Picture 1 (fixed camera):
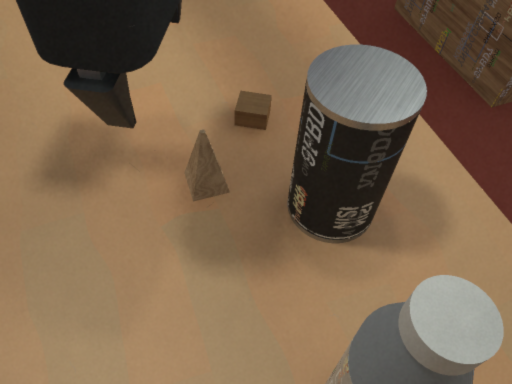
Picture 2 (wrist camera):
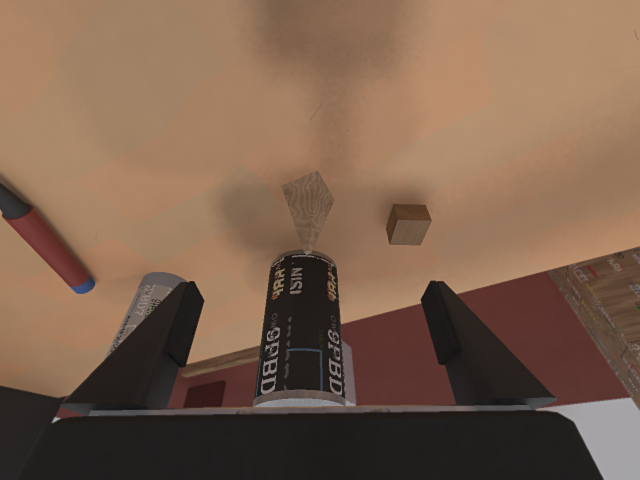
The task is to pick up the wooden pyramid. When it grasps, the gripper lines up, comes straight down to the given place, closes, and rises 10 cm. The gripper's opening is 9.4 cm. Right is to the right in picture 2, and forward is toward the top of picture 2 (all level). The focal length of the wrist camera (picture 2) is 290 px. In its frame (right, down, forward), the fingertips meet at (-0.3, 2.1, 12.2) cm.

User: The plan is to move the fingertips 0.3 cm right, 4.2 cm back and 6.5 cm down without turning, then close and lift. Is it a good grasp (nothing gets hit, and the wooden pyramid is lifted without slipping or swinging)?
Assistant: No.

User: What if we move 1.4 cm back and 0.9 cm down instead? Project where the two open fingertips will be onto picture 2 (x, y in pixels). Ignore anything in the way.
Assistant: (214, 290) and (412, 289)

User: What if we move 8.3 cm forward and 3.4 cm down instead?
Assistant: (141, 25) and (471, 31)
